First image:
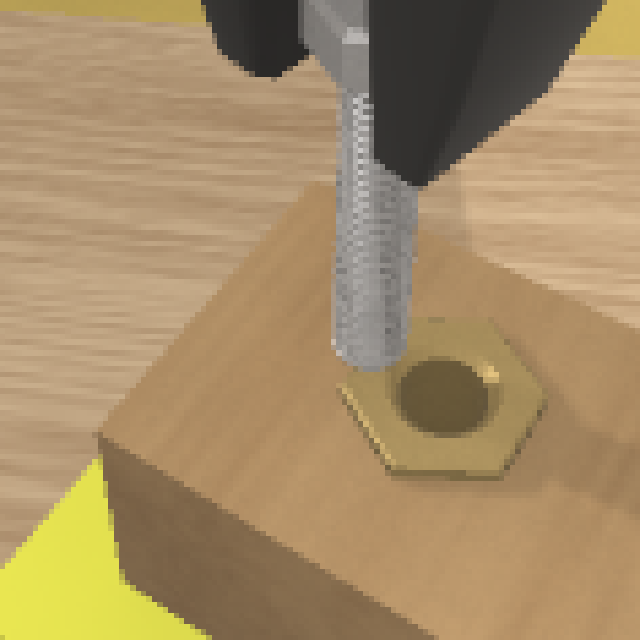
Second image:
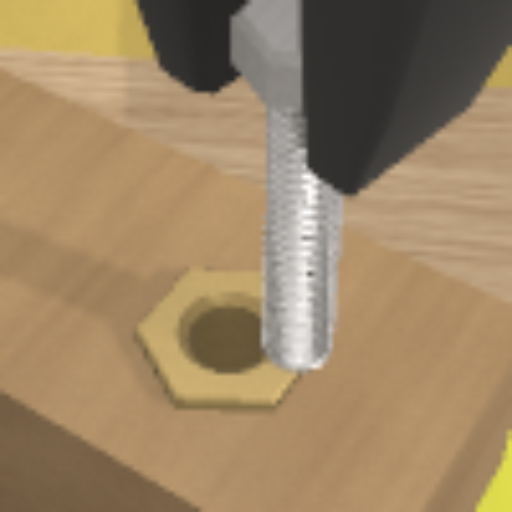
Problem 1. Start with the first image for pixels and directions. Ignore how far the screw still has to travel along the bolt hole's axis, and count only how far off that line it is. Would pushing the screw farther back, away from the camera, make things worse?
Yes
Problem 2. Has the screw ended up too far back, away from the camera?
Yes
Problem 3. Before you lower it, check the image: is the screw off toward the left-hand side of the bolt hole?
Yes
